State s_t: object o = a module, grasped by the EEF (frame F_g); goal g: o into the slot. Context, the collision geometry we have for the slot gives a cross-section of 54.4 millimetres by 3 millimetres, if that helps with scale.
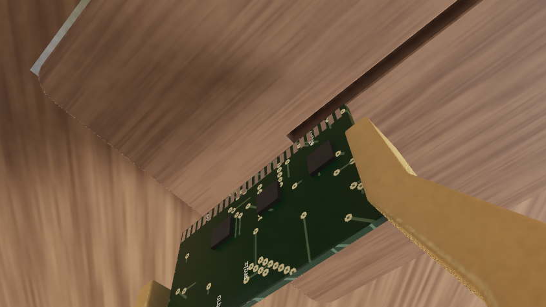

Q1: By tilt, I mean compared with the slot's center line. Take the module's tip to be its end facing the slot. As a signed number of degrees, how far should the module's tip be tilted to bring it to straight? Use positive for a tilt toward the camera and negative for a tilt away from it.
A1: -2°

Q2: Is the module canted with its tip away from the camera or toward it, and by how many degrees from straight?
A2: Tip toward the camera, 2°

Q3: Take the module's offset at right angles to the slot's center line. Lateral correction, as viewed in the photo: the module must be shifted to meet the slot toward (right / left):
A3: Right

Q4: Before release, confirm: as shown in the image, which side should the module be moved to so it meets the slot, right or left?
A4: Right

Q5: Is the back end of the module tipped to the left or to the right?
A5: right

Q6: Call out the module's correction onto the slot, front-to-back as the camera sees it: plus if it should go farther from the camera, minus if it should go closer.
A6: -20 mm

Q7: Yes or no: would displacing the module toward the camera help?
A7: Yes

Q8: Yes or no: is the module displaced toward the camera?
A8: No
